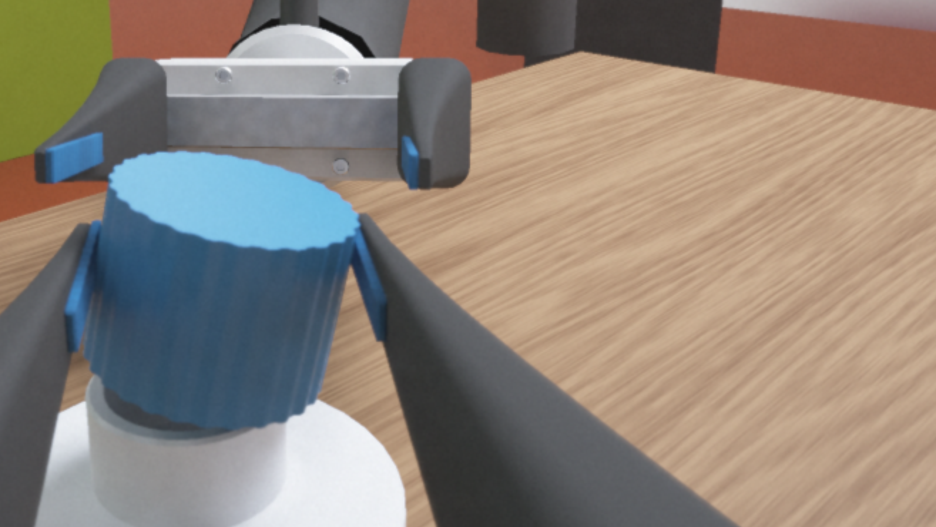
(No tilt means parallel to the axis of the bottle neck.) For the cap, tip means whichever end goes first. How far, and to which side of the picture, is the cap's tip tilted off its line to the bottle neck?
12° to the left
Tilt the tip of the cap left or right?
Right
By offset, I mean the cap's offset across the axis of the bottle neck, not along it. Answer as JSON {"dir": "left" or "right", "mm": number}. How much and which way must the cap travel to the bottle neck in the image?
{"dir": "left", "mm": 3}
